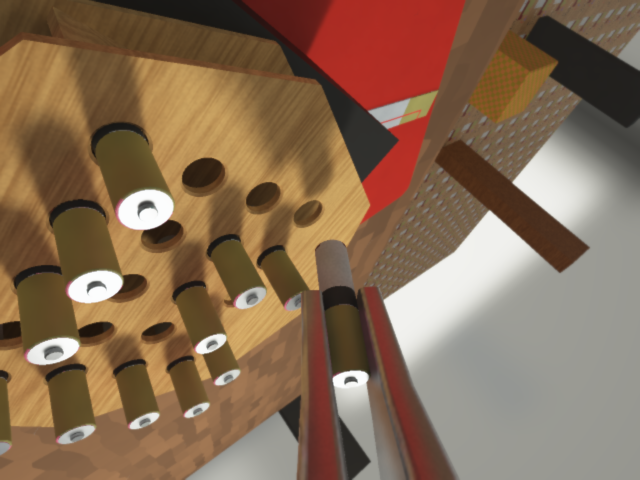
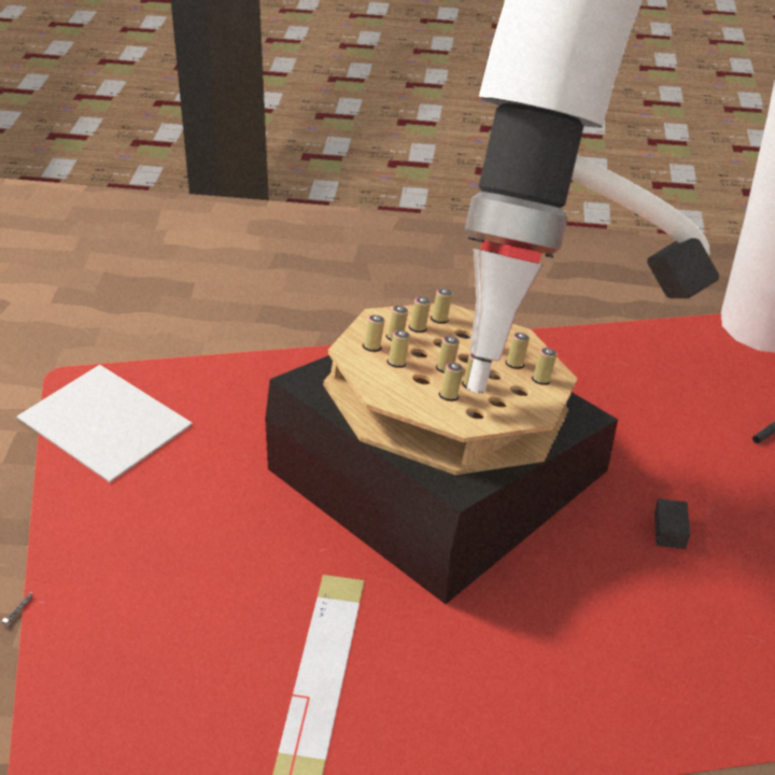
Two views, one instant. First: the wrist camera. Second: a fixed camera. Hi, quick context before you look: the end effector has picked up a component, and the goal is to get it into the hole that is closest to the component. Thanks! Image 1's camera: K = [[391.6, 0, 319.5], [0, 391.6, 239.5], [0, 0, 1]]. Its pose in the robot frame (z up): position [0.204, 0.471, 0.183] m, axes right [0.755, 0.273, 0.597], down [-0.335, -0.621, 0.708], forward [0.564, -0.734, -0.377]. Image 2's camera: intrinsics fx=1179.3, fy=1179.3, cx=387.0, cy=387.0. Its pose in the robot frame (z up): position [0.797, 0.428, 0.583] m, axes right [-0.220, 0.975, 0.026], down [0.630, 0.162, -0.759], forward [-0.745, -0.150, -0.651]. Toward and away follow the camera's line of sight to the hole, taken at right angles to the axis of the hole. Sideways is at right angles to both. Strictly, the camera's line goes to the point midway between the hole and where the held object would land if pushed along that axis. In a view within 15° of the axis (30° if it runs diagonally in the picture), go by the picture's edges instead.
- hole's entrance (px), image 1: (309, 214)
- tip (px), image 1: (330, 249)
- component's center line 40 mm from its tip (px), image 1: (348, 364)
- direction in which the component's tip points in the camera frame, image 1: [-0.10, -0.73, 0.68]
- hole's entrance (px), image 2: (475, 413)
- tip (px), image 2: (475, 391)
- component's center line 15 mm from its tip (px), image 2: (481, 366)
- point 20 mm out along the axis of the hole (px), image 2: (482, 384)
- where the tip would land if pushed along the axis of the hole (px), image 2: (471, 412)
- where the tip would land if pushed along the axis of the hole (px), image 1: (308, 220)

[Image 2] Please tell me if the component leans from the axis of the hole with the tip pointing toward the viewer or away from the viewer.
toward

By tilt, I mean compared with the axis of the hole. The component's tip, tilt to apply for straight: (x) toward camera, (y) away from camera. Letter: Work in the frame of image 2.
y

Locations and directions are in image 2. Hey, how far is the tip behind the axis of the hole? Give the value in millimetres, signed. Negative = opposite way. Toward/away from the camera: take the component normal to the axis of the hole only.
-0.6

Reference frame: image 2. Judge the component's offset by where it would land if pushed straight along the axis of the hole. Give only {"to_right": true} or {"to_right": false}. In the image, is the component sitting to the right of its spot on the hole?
{"to_right": false}

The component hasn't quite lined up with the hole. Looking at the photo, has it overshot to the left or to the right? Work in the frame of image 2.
It has overshot to the left.

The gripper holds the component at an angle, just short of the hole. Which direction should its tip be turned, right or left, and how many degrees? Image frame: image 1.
Left, 20 degrees

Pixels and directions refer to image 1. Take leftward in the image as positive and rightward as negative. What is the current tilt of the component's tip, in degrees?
-20°

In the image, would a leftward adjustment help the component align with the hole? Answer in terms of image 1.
No

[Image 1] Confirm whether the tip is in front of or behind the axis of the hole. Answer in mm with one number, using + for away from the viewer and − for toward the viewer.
+2.7
